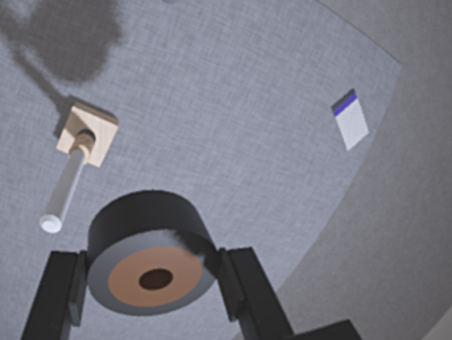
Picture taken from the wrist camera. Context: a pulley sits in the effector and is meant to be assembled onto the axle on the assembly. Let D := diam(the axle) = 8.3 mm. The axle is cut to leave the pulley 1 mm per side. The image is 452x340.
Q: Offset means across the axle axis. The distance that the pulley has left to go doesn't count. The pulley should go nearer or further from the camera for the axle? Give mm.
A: Further, 6.6 mm.
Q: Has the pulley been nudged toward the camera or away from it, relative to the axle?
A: Toward it
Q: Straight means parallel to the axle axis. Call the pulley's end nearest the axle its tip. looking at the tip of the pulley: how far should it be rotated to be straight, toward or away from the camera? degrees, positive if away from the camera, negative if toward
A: +2°
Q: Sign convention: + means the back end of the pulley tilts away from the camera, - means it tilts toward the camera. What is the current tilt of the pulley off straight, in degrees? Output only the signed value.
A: +2
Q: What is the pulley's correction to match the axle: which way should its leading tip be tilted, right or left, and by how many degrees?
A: Right, 7 degrees
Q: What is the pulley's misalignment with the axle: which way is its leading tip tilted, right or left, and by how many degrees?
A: Left, 7 degrees
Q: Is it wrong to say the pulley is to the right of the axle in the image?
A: No
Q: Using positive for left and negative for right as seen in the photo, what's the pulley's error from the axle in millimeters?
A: -34.0 mm
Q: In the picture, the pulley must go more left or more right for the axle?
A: More left
